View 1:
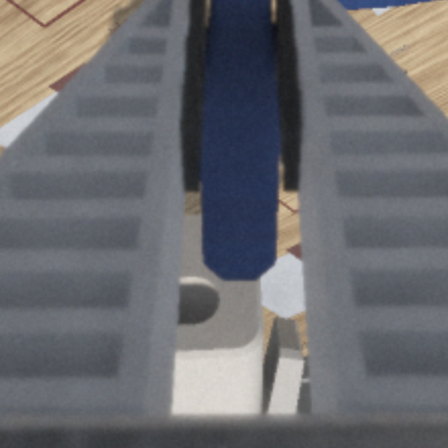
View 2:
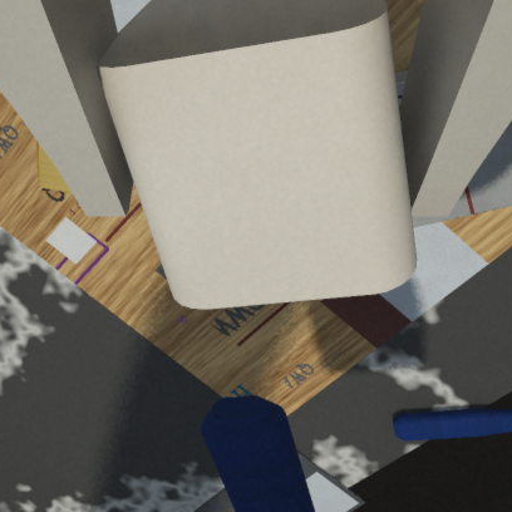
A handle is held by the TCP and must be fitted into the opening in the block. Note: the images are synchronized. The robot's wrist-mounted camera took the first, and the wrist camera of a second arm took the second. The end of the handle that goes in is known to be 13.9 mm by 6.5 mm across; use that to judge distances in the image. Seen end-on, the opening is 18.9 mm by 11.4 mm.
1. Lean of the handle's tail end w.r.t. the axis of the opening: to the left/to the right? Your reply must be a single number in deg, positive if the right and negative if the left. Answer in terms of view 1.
0.9
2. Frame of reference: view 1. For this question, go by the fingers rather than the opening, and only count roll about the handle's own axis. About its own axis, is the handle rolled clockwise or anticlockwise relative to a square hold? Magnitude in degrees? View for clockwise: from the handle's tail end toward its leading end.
0.0 deg
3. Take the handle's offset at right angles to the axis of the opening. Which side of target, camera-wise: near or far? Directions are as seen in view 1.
Near.
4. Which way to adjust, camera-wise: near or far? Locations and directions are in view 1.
Far.
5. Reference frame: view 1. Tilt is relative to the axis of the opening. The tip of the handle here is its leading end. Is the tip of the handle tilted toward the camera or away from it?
toward
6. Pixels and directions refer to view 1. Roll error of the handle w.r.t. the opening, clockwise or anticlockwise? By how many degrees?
2.3 deg clockwise
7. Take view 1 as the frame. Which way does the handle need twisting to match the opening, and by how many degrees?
Counterclockwise, 2.3°
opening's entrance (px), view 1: (175, 300)
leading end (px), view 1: (239, 273)
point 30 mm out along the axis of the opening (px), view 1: (168, 206)
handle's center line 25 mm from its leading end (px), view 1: (240, 170)
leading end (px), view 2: (238, 407)
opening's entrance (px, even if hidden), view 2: (301, 248)
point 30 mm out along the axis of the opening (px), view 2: (331, 389)
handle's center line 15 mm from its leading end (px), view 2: (257, 461)
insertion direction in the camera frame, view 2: [-0.20, -0.88, -0.43]
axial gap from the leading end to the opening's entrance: 21.7 mm
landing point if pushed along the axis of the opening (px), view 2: (204, 300)
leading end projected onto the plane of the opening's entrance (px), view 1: (239, 339)
